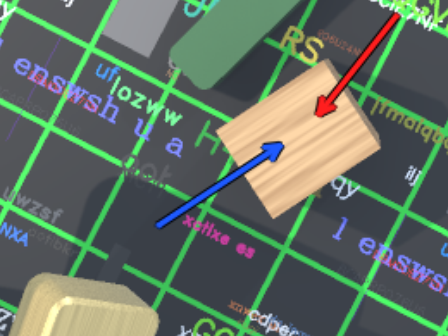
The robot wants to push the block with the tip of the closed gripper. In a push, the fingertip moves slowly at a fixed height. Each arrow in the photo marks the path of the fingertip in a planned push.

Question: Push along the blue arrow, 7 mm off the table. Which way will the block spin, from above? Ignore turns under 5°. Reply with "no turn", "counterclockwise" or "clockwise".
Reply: no turn
